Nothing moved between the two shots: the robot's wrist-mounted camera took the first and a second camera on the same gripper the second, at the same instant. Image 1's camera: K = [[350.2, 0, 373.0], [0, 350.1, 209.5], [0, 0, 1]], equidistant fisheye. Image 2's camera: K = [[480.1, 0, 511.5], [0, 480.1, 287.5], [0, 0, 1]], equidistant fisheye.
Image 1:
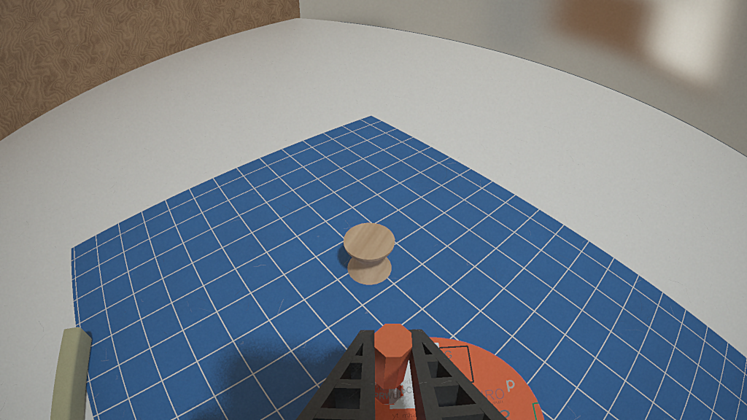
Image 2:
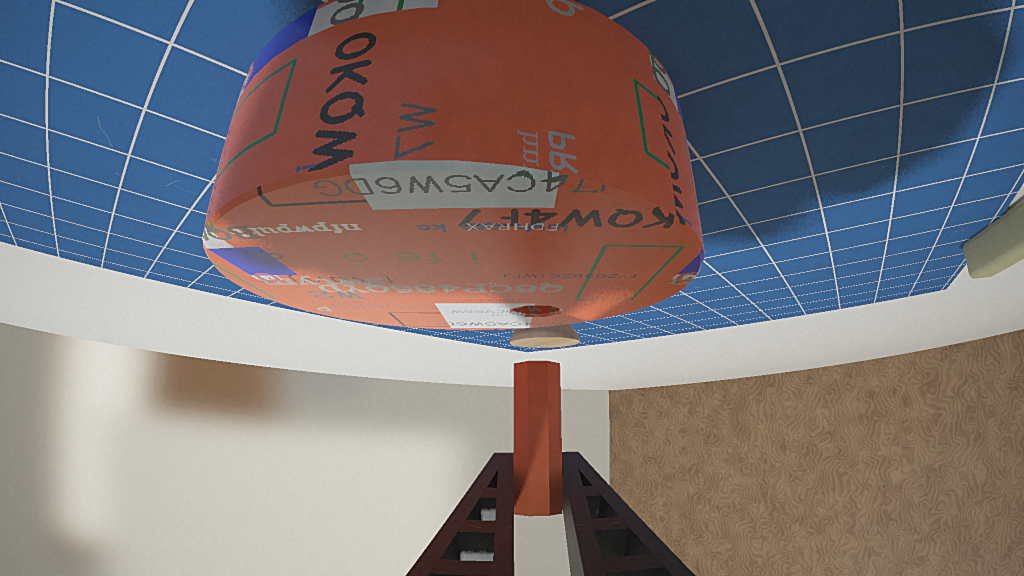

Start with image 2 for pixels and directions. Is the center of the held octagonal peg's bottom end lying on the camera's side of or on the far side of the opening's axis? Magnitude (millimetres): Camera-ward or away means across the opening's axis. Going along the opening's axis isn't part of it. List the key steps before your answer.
Image 2: tip at (536, 364), opening at (536, 311)
Image 1: tip at (389, 375), opening at (387, 390)
Let g be the gap along the axis, d the offset away from image 2's camera, and s the offset to the right in image 2
s ≈ -0.1 mm
In image 2 it looks 12.2 mm out along the axis: 0.98 g + 0.21 d = 12.2
In image 1 it looks 5.6 mm out along the axis: 0.34 g + 0.93 d - 0.16 s = 5.6
Solving: g = 12.1 mm, d = 1.6 mm
Answer: Far side, 1.6 mm
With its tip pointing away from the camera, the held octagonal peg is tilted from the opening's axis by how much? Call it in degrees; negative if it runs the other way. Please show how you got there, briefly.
Tip at (536, 364)
30 mm back along its center line: (537, 497)
If it were straight, that would be at (536, 496)
The difference has a component of 1.8 px towards the camera
At about 0.76 px/mm, that's 1.8 / 0.76 = 2.4 mm
Its rear end leans asin(2.4 / 30) = 5° that way, so its tip points away from the camera
Answer: 5
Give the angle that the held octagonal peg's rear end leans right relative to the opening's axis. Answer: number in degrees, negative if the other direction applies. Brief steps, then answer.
Tip at (536, 364)
30 mm back along its center line: (537, 497)
If it were straight, that would be at (536, 496)
The difference has a component of 0.8 px right
At about 4.54 px/mm, that's 0.8 / 4.54 = 0.2 mm
Its rear end leans asin(0.2 / 30) = 0° that way
Answer: 0
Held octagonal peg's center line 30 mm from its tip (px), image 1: (392, 344)
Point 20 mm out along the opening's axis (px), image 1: (389, 371)
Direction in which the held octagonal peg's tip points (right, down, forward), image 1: [0.00, 0.71, 0.71]
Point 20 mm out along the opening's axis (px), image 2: (536, 399)
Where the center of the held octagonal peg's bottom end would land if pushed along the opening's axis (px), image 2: (535, 312)
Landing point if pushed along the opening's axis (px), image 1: (387, 387)
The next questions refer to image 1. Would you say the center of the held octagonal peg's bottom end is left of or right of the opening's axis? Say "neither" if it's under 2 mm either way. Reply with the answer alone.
neither
